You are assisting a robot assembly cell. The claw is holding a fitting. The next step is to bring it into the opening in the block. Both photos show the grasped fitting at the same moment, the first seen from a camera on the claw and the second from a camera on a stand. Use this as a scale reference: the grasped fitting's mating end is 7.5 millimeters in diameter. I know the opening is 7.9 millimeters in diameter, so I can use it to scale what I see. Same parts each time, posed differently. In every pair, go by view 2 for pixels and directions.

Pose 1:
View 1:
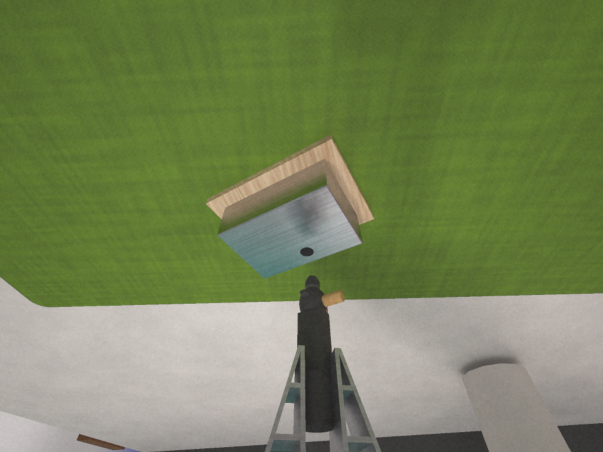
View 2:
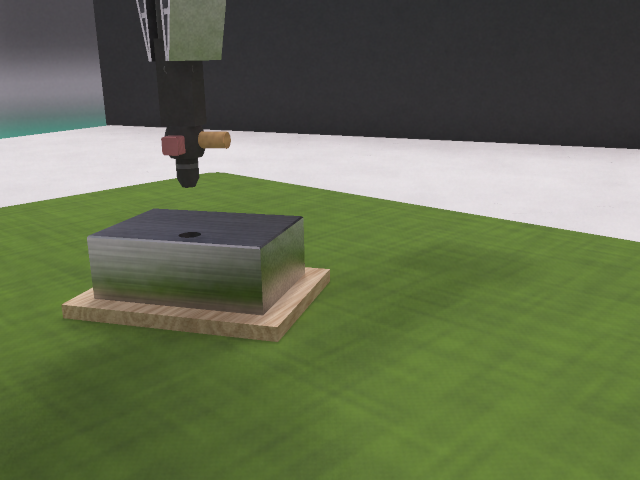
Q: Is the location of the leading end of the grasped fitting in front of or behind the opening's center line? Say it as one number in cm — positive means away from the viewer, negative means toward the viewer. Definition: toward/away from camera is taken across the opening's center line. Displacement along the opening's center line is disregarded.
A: -0.24

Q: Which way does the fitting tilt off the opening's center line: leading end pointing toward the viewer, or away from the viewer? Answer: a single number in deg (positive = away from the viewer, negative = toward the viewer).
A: 0

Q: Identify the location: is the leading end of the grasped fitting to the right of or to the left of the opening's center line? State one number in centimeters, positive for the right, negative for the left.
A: 0.09
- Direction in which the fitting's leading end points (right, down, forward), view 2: [0.02, 0.96, 0.27]

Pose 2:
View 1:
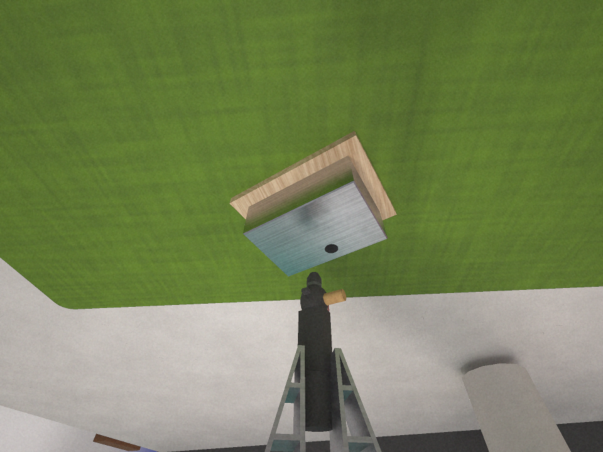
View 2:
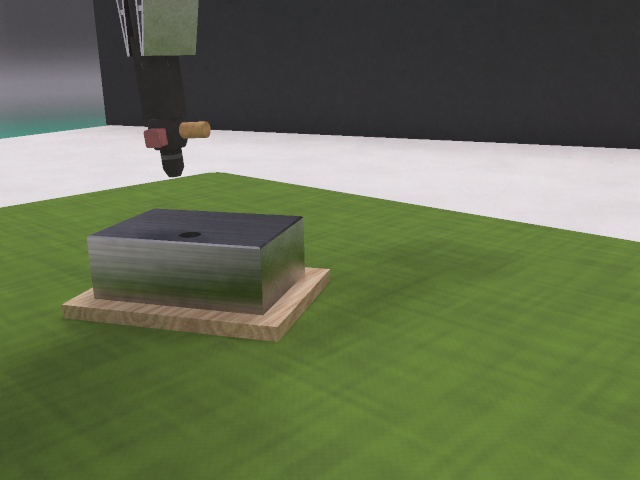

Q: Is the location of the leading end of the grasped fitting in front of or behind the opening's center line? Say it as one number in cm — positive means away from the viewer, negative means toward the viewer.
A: 1.01

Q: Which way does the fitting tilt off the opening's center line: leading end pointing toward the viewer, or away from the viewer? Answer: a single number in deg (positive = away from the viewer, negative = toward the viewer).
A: 1

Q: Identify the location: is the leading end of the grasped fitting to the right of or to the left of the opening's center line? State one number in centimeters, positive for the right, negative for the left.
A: -0.35
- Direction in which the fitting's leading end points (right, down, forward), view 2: [0.09, 0.95, 0.30]

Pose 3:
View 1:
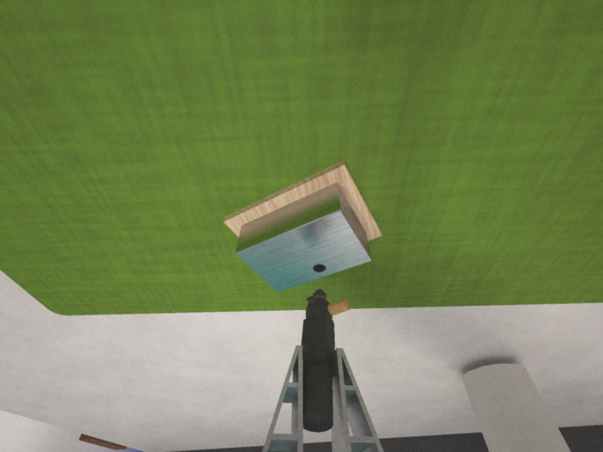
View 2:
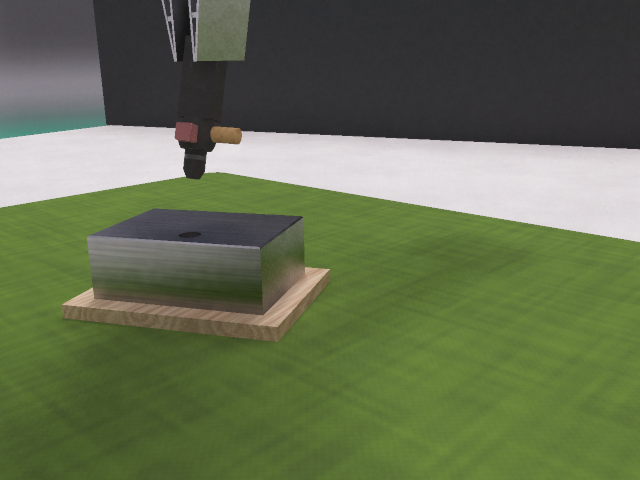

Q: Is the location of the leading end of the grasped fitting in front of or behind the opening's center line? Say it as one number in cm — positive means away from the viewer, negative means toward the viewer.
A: 0.25

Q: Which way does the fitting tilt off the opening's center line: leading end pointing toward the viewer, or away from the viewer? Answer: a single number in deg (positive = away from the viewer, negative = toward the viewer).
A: -11

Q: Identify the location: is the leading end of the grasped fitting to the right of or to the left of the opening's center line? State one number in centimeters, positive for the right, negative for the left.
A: 0.26
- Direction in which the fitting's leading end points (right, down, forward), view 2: [-0.11, 0.99, 0.04]
